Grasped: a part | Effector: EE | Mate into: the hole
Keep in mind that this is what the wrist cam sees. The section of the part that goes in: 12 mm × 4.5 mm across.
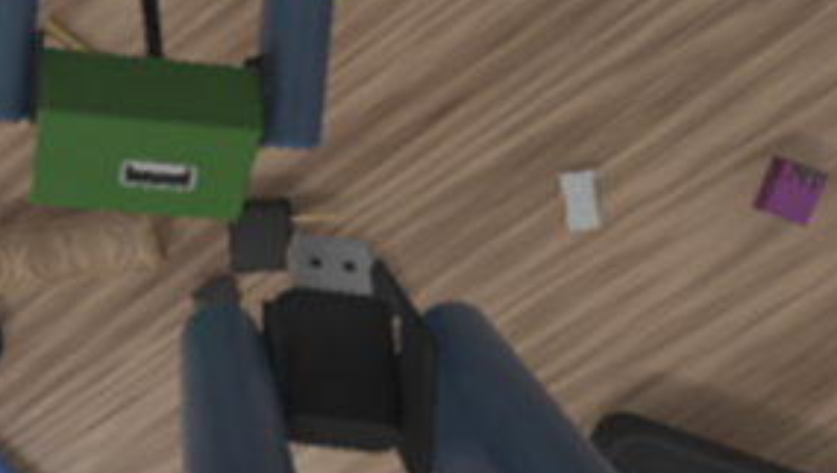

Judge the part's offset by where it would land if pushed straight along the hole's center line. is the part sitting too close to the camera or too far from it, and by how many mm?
too close to the camera, 11.9 mm

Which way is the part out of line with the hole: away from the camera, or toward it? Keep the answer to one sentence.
It is out of line toward the camera.

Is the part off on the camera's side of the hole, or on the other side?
the camera's side

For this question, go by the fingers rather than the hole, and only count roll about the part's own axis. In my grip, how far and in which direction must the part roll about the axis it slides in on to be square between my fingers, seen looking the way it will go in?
8° counterclockwise

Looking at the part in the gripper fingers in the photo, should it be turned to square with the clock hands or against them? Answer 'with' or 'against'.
against

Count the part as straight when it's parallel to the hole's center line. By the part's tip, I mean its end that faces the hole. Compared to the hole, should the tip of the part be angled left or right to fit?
Left.

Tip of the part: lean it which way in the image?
Left

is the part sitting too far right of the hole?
yes

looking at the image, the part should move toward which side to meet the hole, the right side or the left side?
the left side
